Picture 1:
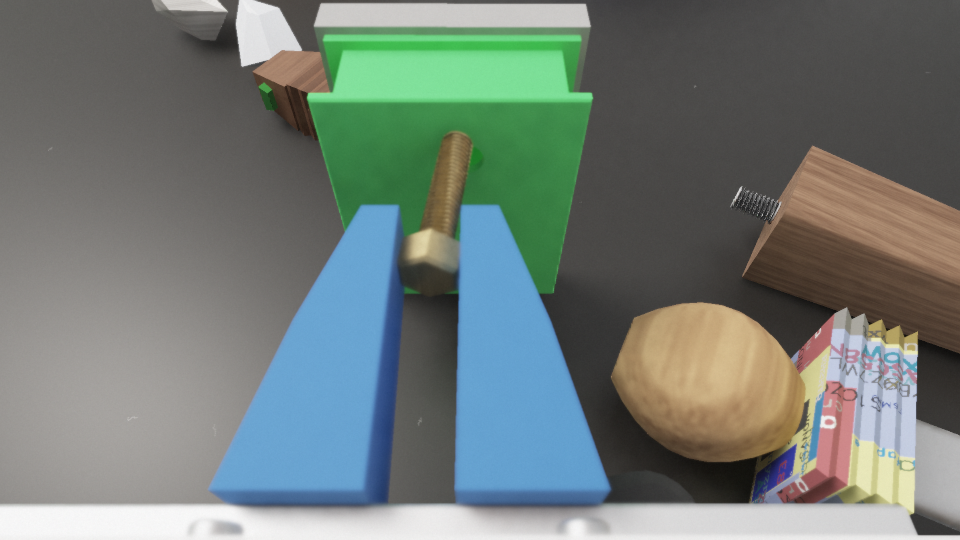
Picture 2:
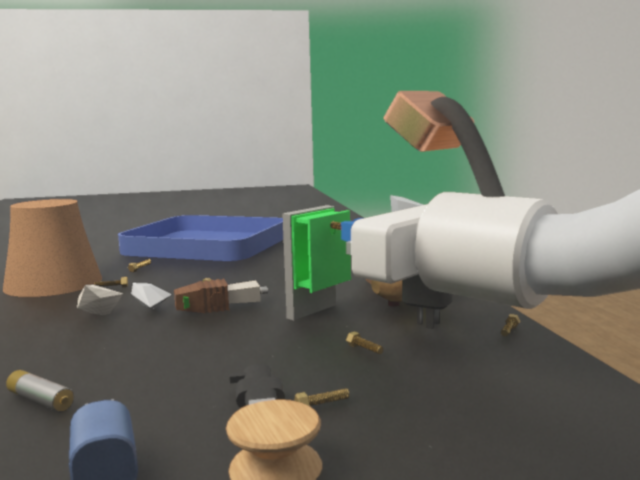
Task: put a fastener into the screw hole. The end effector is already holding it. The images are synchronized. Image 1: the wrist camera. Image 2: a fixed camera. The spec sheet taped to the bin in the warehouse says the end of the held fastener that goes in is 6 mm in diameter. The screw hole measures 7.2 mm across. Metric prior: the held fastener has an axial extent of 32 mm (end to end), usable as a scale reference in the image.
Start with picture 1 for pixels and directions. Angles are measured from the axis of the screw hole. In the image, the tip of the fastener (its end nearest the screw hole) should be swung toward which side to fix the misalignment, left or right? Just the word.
left
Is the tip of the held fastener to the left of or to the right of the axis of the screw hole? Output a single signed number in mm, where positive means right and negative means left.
-1.6
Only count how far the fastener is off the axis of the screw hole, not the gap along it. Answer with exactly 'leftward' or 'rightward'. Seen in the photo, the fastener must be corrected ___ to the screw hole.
rightward
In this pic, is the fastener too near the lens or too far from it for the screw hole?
Too near
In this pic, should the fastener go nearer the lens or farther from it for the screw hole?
Farther
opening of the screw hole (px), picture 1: (465, 159)
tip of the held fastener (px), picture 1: (457, 142)
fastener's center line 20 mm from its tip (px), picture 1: (439, 223)
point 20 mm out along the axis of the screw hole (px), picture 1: (464, 239)
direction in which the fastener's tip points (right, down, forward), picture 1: [0.13, -0.80, 0.59]
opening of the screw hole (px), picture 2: (333, 230)
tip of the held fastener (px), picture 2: (332, 225)
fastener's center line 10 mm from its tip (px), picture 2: (340, 226)
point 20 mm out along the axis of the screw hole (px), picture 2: (351, 233)
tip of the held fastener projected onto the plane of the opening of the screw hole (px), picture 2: (331, 224)
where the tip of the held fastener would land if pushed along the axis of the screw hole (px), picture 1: (457, 139)
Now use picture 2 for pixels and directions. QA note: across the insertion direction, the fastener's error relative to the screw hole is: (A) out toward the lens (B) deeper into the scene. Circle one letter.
A
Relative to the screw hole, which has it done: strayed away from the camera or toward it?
toward
